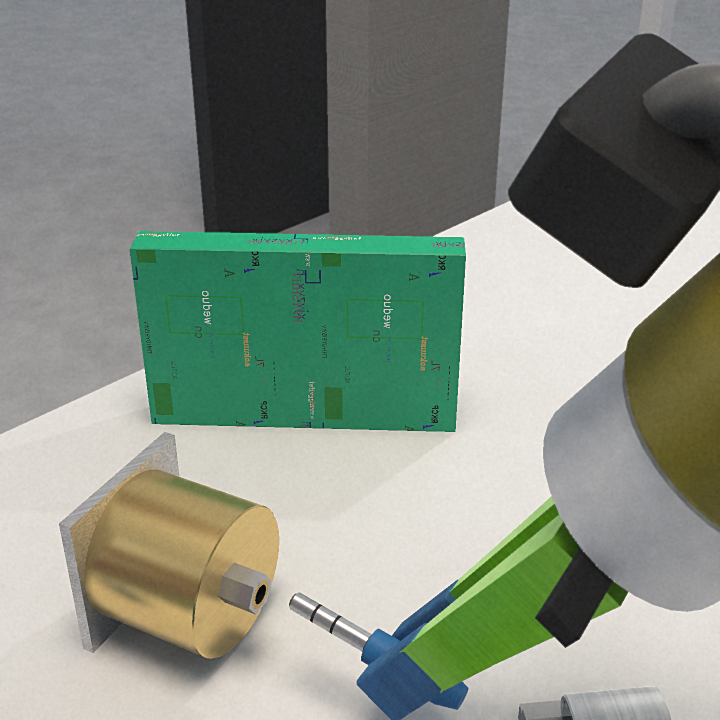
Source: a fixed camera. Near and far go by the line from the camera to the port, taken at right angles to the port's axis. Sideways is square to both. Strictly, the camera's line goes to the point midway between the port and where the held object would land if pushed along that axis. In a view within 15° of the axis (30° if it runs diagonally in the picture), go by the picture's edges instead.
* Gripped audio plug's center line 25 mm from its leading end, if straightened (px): (360, 625)
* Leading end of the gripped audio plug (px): (292, 599)
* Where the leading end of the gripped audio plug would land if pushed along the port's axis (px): (260, 587)
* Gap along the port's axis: 12.6 mm
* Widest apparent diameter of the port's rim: 21 px
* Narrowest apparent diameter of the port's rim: 8 px
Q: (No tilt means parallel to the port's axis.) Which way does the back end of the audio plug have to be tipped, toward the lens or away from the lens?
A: Toward the lens
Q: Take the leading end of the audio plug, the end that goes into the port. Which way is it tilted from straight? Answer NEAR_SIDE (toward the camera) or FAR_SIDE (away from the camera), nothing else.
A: NEAR_SIDE
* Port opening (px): (260, 594)
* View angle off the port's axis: 66°
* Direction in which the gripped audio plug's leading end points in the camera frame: [-0.85, -0.40, 0.35]
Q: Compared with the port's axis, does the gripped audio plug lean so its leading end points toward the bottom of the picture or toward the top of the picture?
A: Up
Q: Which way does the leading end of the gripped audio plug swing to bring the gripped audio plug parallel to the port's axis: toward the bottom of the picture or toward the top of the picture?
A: Down
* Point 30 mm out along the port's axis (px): (339, 624)
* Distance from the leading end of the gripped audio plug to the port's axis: 3.2 mm
